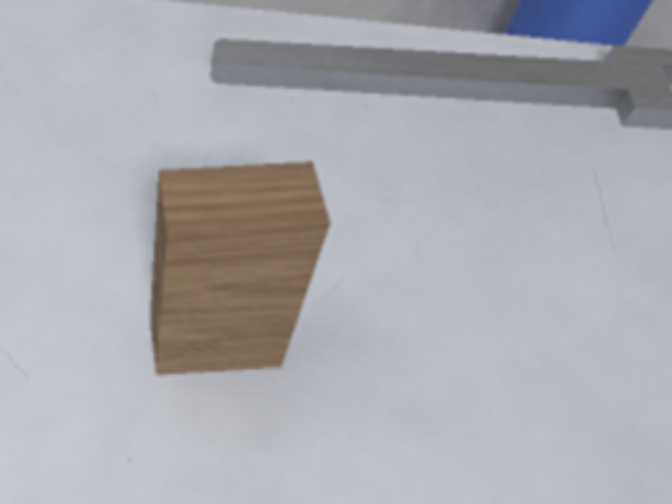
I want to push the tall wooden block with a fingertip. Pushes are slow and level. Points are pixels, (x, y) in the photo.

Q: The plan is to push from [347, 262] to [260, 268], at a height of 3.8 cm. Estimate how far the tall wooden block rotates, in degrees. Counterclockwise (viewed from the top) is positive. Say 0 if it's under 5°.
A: 22
